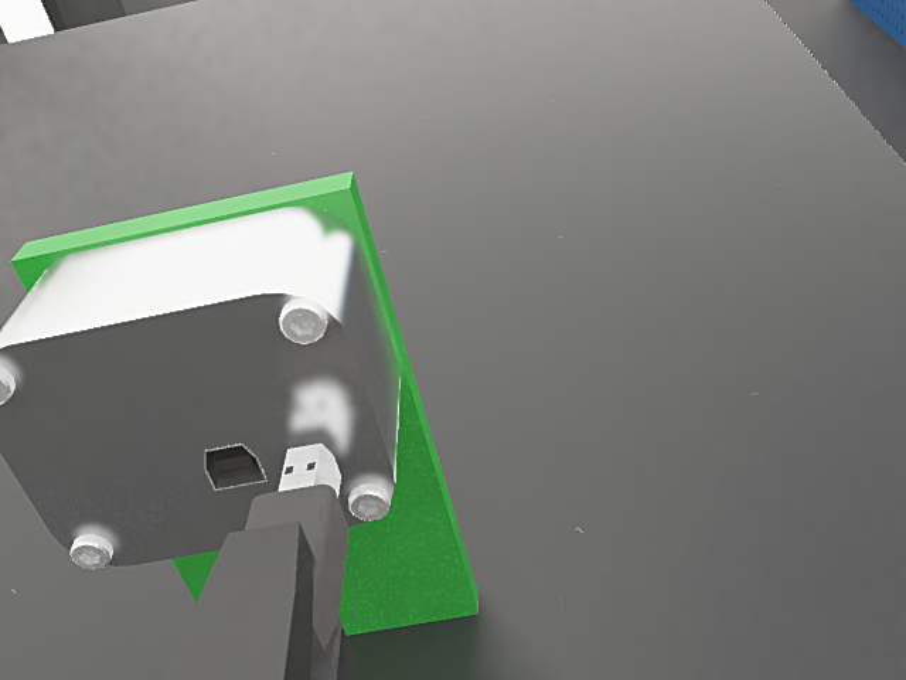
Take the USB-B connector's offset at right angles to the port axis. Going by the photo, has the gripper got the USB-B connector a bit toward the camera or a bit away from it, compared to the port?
A bit toward the camera, 6.2 mm.

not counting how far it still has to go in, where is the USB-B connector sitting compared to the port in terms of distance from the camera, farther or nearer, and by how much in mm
nearer, 6.2 mm

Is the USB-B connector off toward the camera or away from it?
toward

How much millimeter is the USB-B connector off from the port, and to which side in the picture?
12.3 mm to the right

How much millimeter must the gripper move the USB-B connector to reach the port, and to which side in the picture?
12.3 mm to the left
